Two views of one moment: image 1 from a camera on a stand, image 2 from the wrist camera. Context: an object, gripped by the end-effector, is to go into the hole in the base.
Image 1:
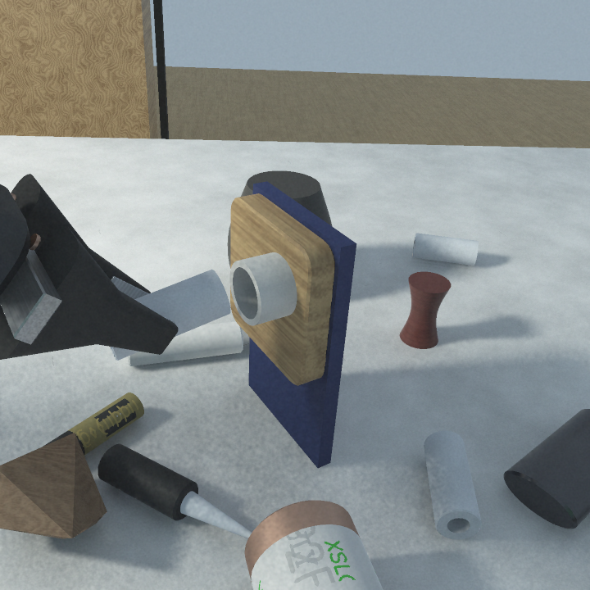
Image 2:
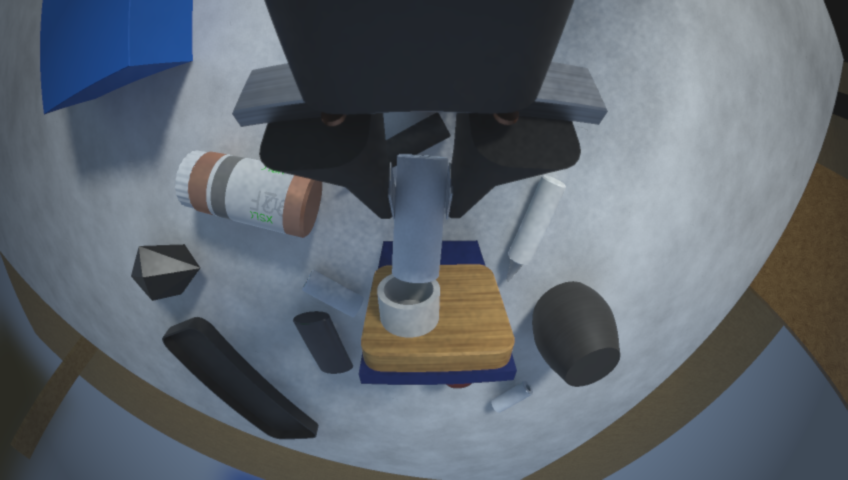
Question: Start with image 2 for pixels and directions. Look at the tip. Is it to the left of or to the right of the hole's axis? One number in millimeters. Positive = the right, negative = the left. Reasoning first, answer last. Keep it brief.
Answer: Tip at (415, 273), hole at (408, 288)
Gap along the axis ≈ 9.4 mm
Pushed straight in, it lands at (415, 290)
Its miss has a component of 7.2 px to the right
Scale that way ≈ 2.31 px/mm
Offset = 7.2 / 2.31 = 3.1 mm
=> 3.1
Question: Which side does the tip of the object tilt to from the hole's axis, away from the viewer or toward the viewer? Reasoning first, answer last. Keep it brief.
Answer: Tip at (415, 273)
30 mm back along its center line: (420, 201)
If it were straight, that would be at (414, 205)
The difference has a component of 6.2 px away from the viewer
At about 1.01 px/mm, that's 6.2 / 1.01 = 6.1 mm
Its tail end leans asin(6.1 / 30) = 12° that way, so its tip points toward the viewer
=> Toward
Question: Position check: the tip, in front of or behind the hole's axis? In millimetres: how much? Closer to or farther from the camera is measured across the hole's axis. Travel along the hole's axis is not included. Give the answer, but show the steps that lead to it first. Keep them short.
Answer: Image 2: tip at (415, 273), hole at (408, 288)
Image 1: tip at (220, 291), hole at (244, 293)
Let g be the gap along the axis, d the offset away from image 2's camera, and s the offset to the right in image 2
s ≈ 3.1 mm
In image 2 it looks 6.3 mm out along the axis: 0.79 g + 0.62 d - 0.01 s = 6.3
In image 1 it looks -3.2 mm across the axis (down is positive): 0.84 d - 0.54 s = -3.2
Solving: g = 9.4 mm, d = -1.8 mm
=> In front, 1.8 mm
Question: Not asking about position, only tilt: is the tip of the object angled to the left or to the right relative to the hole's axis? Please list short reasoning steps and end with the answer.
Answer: Tip at (415, 273)
30 mm back along its center line: (420, 201)
If it were straight, that would be at (414, 205)
The difference has a component of 6.2 px to the right
At about 2.66 px/mm, that's 6.2 / 2.66 = 2.3 mm
Its tail end leans asin(2.3 / 30) = 4° that way, so its tip points to the left
=> Left
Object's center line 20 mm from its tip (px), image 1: (173, 310)
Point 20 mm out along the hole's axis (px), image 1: (199, 305)
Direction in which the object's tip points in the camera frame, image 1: [0.88, -0.37, 0.30]
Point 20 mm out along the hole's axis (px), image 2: (407, 249)
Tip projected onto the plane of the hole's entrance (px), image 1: (241, 286)
